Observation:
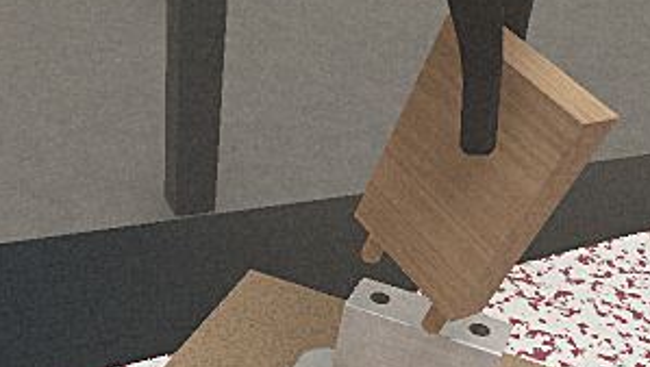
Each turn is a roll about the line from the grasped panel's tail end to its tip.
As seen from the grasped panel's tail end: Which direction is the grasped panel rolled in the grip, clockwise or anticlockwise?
clockwise
